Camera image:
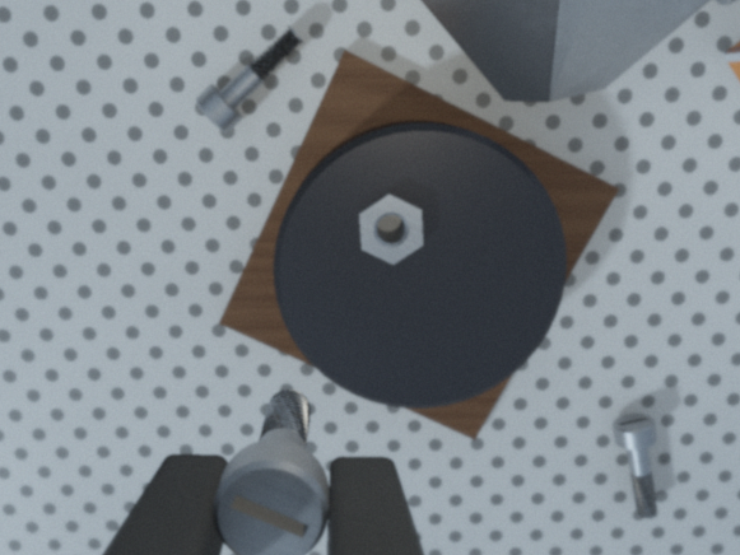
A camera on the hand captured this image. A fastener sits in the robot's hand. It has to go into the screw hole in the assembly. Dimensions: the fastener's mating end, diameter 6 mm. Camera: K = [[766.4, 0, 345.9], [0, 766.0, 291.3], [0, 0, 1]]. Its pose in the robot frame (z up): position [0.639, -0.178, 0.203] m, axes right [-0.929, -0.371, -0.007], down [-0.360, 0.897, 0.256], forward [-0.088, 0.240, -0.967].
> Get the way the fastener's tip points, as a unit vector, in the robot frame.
[0.00, 0.05, -1.00]
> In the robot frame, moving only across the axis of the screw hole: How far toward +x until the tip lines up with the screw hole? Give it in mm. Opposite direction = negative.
-12.5
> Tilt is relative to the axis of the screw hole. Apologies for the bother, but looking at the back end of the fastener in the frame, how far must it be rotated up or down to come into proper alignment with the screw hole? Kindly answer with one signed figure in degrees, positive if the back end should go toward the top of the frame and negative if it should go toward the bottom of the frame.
-2.8°
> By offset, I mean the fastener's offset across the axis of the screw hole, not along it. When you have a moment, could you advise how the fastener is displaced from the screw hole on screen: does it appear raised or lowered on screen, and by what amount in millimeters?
Lowered, 10.4 mm
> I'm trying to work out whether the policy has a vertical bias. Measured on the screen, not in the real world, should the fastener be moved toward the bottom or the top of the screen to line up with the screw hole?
Top
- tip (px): (289, 408)
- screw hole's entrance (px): (391, 229)
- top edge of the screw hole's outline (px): (391, 215)
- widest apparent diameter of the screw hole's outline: 29 px
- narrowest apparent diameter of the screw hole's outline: 29 px
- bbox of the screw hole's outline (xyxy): [376, 215, 406, 244]
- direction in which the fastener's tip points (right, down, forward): [-0.01, -0.21, 0.98]
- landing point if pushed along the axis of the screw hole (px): (315, 273)
